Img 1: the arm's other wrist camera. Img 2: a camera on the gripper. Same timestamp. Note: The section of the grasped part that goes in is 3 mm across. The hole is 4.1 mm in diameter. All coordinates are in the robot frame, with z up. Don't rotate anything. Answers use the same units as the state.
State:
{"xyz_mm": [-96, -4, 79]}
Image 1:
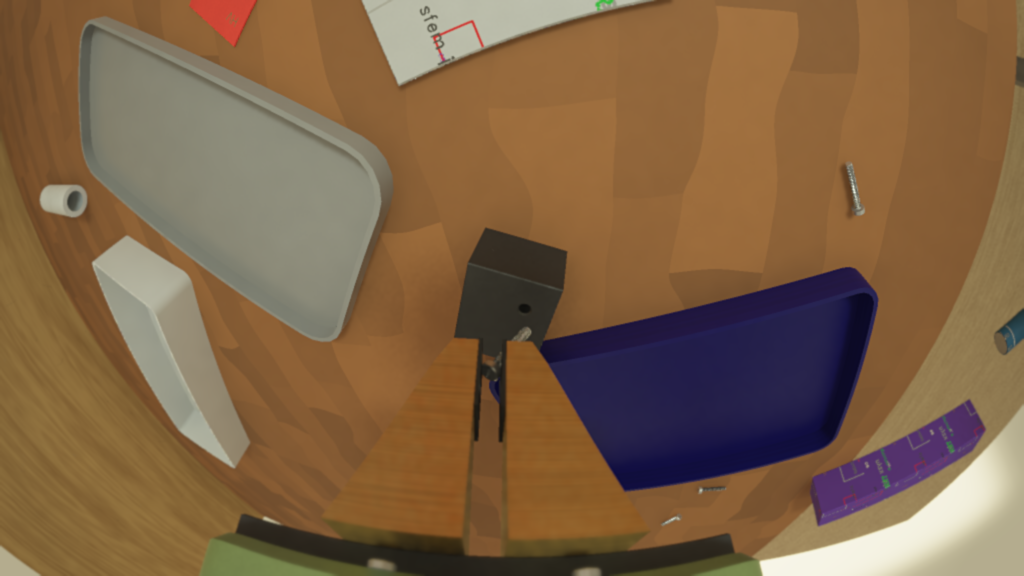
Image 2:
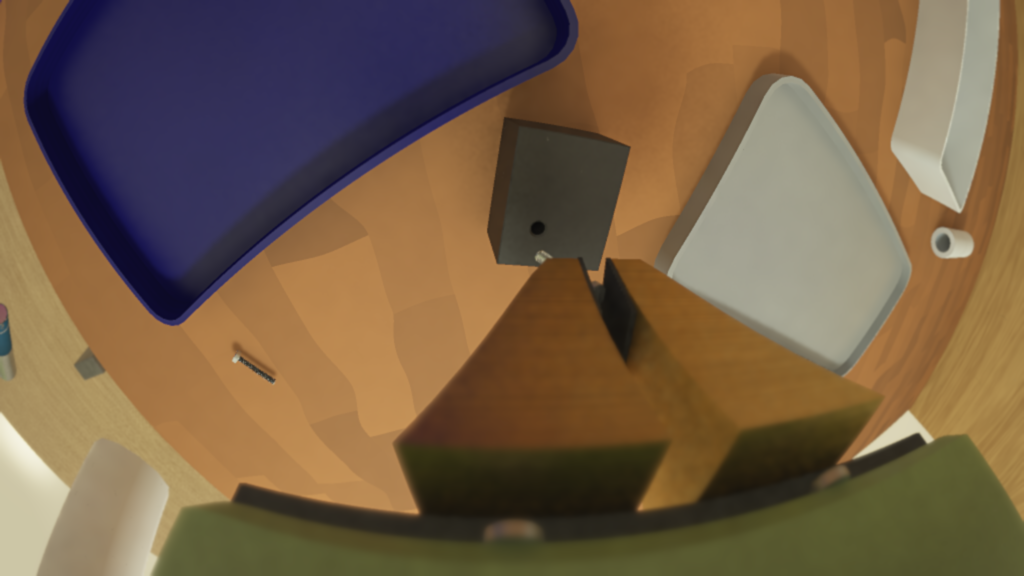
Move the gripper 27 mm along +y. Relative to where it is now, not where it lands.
[0, 27, 0]
